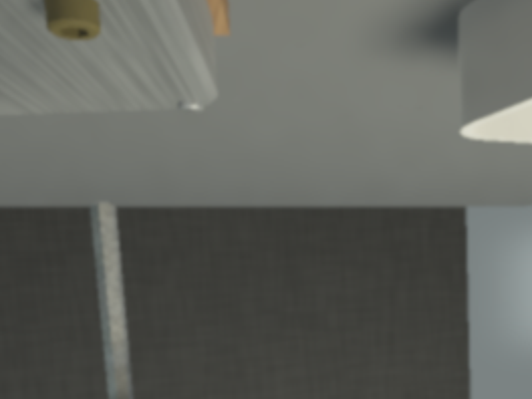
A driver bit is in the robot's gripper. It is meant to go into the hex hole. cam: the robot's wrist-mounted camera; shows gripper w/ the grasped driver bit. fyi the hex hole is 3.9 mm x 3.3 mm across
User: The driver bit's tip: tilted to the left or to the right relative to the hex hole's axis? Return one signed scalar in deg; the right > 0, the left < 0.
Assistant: -0.1
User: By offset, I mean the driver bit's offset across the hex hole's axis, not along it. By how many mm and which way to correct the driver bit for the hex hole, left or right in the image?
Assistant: 2 mm left
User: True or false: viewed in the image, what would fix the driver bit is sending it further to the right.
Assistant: False
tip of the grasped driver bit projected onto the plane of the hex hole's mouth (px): [87, 45]
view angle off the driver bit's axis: 84.6°
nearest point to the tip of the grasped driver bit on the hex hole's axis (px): [90, 199]
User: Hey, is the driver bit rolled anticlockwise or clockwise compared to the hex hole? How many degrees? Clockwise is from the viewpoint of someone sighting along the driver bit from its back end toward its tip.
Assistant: Unclear from this view: probably between 4.0° clockwise and 34.0° anticlockwise. A closer look or another angle would help.
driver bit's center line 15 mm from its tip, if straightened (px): [112, 312]
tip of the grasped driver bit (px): [102, 203]
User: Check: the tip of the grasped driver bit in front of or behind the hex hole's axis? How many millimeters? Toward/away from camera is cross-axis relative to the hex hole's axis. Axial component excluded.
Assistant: behind, 4 mm
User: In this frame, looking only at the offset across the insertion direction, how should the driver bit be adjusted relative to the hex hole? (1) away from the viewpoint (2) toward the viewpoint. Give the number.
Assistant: 2
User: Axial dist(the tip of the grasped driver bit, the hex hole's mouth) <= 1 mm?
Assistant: no
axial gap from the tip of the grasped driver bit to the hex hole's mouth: 21 mm
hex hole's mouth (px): [74, 32]
